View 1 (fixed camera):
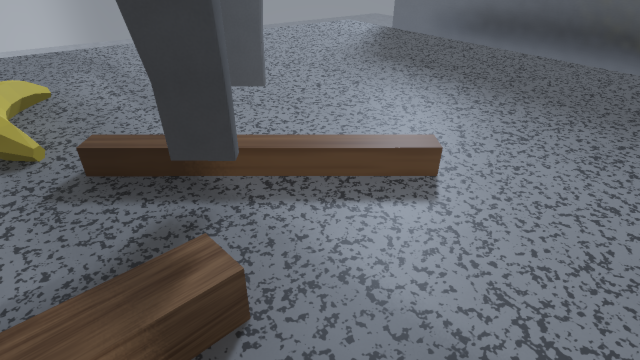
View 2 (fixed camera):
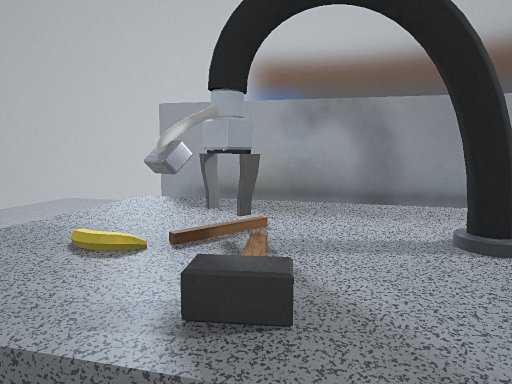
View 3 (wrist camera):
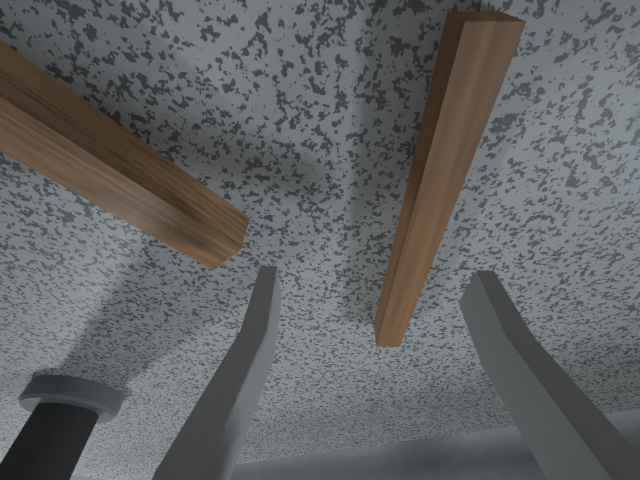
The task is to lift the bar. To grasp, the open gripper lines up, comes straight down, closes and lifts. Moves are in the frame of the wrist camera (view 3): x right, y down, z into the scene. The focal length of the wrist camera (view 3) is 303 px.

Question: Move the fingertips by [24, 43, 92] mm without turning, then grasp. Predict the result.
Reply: It's held firmly, and lifts cleanly.

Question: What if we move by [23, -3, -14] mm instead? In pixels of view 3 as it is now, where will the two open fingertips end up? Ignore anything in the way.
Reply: [340, 279] and [551, 284]

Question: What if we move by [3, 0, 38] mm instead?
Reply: [295, 273] and [437, 276]

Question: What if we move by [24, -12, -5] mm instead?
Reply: [342, 255] and [537, 259]

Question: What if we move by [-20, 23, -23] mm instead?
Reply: [207, 366] and [439, 371]
